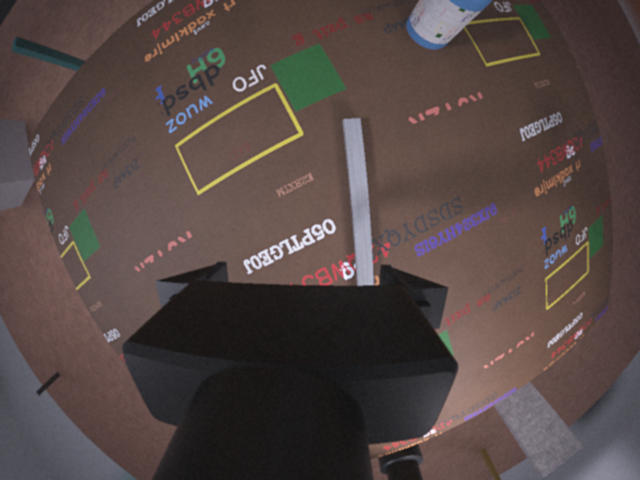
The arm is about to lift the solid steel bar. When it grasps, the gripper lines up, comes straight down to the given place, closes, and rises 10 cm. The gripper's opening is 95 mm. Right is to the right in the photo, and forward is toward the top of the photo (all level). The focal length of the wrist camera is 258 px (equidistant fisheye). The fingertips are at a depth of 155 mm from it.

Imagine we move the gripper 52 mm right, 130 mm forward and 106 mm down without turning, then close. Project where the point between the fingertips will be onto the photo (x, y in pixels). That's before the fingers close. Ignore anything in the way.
(362, 108)

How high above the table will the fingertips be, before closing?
6 mm

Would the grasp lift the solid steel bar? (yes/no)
no
